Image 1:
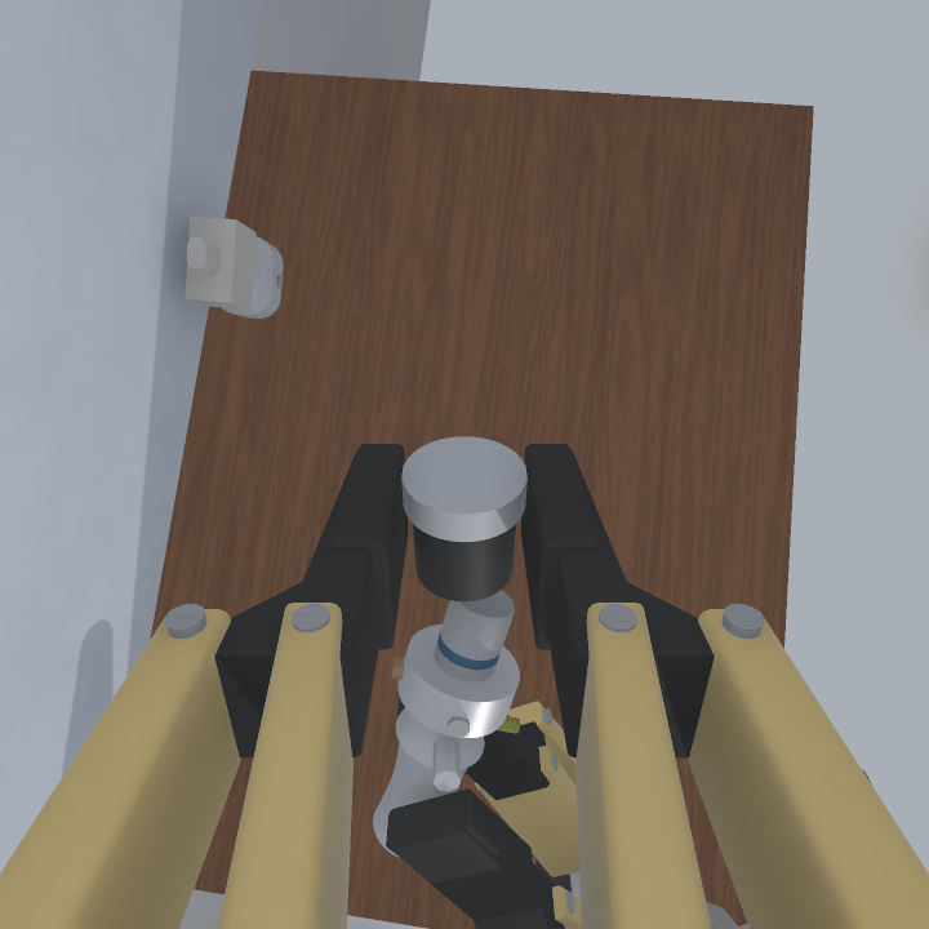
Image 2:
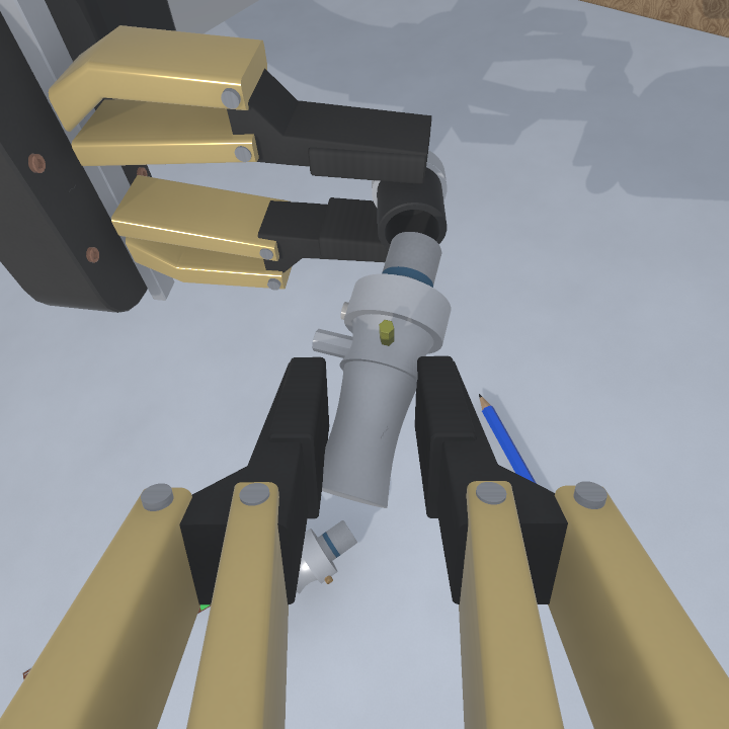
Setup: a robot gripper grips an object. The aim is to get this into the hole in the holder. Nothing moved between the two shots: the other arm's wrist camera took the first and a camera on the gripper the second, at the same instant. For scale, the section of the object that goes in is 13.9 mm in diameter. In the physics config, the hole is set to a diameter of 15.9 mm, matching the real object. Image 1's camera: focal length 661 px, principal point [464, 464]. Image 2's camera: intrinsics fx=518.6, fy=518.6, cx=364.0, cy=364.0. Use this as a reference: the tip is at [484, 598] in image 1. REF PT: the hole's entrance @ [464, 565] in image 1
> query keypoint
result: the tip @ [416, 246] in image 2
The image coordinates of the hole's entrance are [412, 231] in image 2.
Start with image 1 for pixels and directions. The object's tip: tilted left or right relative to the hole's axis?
right
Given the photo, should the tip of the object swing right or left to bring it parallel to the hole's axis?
left
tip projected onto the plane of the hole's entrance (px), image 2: [414, 220]
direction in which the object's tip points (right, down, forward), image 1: [0.26, -0.90, -0.35]
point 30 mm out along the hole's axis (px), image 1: [464, 657]
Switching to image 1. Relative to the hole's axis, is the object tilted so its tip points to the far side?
yes
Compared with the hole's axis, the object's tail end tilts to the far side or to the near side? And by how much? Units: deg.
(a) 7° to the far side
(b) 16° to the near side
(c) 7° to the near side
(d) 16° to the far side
b
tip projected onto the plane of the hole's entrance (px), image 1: [485, 563]
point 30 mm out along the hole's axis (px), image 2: [418, 312]
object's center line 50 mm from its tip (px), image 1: [427, 772]
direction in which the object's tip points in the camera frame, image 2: [0.27, -0.92, 0.30]
